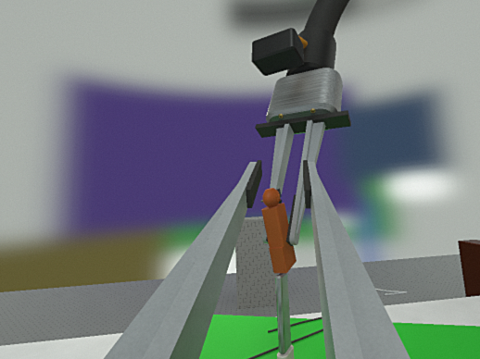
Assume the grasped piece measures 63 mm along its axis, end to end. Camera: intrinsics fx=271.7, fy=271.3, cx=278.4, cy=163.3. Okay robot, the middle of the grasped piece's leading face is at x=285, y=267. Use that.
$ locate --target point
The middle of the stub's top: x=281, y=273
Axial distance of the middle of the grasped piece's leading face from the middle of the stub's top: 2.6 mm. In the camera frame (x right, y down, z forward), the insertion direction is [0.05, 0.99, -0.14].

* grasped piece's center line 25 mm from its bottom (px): x=279, y=235
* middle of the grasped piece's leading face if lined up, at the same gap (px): x=281, y=270
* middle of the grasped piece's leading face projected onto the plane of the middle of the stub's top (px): x=285, y=270
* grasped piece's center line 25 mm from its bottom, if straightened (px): x=283, y=234
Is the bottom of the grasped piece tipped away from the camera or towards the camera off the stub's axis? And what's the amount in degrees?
9° away
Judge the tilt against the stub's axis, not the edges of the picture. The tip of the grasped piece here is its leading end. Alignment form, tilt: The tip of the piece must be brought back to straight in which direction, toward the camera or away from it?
The tip must be brought back 9° toward the camera.
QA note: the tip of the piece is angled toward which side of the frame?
Right
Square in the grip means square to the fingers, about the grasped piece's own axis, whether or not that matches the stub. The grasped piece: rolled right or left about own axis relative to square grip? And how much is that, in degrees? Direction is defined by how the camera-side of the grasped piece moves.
1° right
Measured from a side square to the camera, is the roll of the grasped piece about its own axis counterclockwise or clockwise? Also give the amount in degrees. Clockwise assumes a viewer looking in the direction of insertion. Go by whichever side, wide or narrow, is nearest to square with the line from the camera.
27° clockwise
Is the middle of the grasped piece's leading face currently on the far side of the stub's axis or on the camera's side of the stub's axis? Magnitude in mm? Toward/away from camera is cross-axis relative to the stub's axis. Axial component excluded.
Can't tell exactly from this view: probably between 2.0 mm to the far side and 14.0 mm to the far side. A closer look or another angle would help.
